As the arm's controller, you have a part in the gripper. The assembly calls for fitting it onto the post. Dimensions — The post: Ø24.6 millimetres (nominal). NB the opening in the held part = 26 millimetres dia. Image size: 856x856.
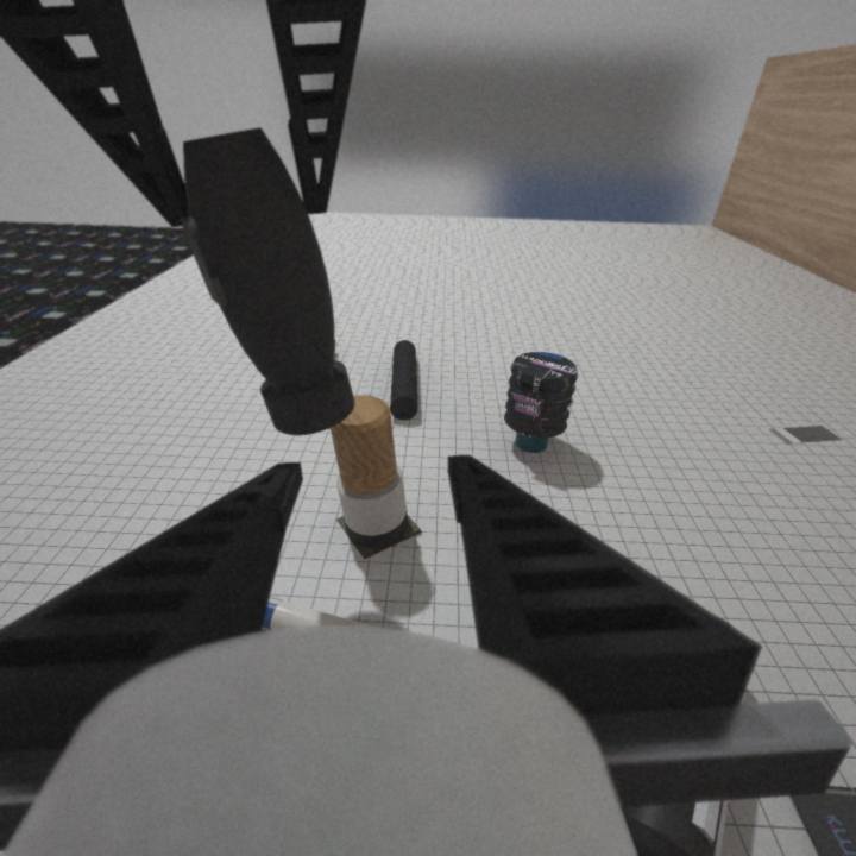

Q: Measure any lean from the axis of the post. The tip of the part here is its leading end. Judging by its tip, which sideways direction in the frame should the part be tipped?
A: Left
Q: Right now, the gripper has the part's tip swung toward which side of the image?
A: Right
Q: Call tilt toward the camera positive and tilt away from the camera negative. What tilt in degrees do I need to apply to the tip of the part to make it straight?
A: -4°
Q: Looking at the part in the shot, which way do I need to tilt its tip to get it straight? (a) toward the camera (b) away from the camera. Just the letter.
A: b
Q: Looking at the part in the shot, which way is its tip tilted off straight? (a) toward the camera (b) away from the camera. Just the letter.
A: a
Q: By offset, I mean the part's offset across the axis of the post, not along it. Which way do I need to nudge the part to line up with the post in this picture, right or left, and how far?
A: Right, 15.9 mm
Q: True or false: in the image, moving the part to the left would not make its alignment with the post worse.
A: False
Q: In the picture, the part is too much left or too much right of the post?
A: Too much left
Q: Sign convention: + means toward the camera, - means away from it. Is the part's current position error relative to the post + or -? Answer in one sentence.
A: The error is +.
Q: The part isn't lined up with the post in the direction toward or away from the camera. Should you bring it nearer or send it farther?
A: Farther
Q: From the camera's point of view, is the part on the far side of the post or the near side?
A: The near side
